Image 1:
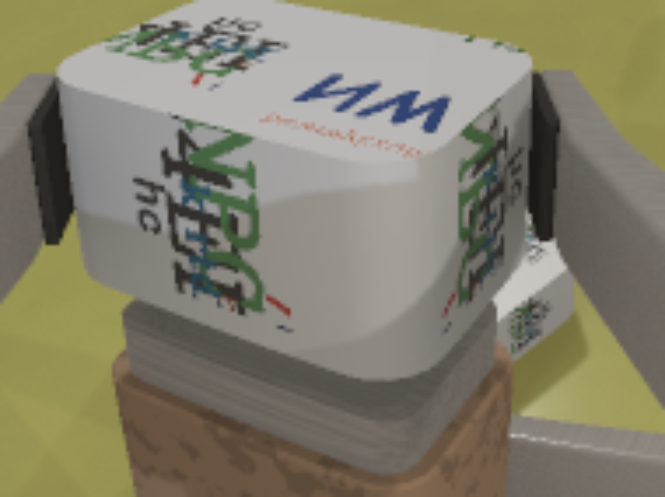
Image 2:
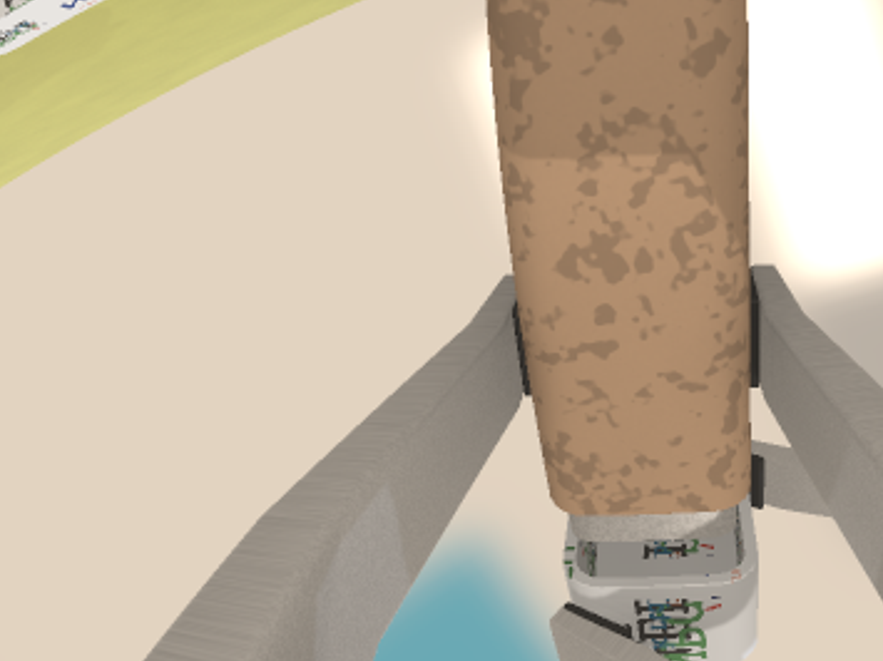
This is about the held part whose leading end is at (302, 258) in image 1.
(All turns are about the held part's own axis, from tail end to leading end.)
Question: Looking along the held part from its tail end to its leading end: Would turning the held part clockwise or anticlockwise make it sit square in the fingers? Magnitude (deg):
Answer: anticlockwise, 31 degrees

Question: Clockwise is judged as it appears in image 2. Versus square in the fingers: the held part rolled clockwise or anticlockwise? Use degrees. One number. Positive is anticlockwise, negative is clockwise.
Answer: 31
